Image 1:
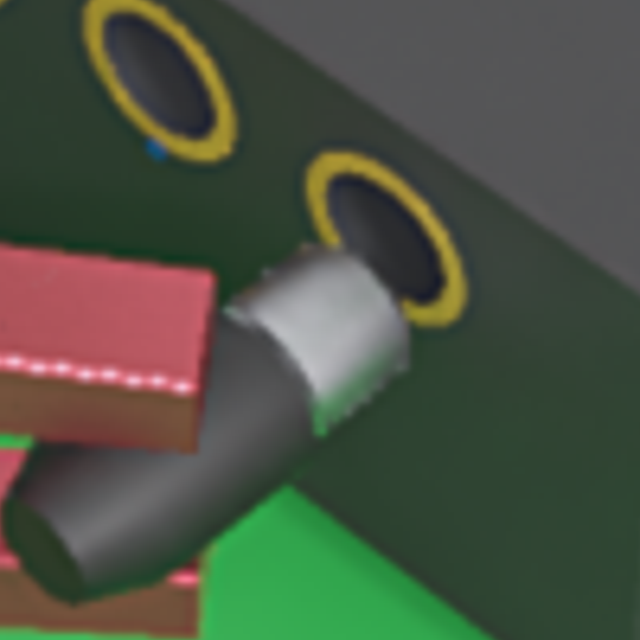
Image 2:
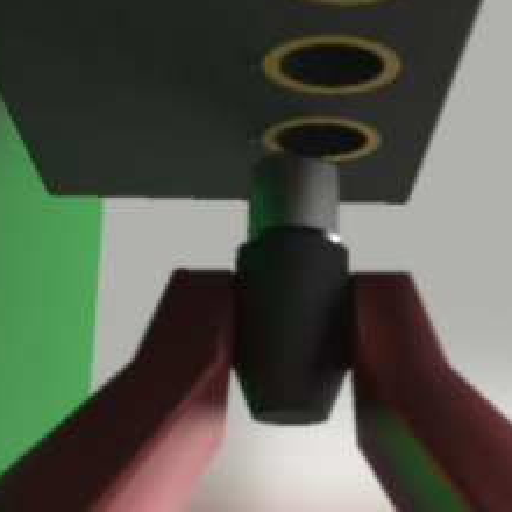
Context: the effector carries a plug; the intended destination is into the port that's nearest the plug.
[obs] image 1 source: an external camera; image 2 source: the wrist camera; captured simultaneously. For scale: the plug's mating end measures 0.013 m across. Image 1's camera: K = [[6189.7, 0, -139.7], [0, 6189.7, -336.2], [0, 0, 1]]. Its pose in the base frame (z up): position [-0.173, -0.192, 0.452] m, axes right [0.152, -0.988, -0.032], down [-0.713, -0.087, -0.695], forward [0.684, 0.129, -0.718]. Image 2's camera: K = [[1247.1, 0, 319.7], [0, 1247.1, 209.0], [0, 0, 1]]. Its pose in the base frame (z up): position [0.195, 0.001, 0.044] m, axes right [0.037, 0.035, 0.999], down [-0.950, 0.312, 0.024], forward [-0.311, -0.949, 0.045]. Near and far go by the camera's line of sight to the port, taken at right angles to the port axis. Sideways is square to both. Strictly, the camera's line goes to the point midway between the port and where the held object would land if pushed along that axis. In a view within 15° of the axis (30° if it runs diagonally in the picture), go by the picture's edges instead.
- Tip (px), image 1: x=368, y=295
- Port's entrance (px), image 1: x=385, y=238
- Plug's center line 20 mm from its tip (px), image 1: x=196, y=430
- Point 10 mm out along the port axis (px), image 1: x=303, y=308
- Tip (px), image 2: x=294, y=161
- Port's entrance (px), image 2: x=321, y=140
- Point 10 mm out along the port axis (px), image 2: x=320, y=205
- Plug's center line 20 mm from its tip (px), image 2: x=292, y=294
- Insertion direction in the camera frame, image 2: [0.01, -0.95, 0.31]
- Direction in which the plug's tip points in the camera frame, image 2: [0.01, -0.94, 0.35]
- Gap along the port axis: 3.0 mm
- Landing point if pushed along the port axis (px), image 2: x=294, y=141
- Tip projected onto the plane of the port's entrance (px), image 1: x=393, y=274
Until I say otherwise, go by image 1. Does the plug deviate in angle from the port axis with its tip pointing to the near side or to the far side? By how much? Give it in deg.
1° to the near side
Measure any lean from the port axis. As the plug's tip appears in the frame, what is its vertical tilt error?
Tip tilted down
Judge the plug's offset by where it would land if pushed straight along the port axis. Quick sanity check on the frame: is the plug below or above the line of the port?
Below
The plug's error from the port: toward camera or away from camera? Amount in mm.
Away from camera, 3.0 mm.
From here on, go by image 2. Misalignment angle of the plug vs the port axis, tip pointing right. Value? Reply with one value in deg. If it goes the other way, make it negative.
0
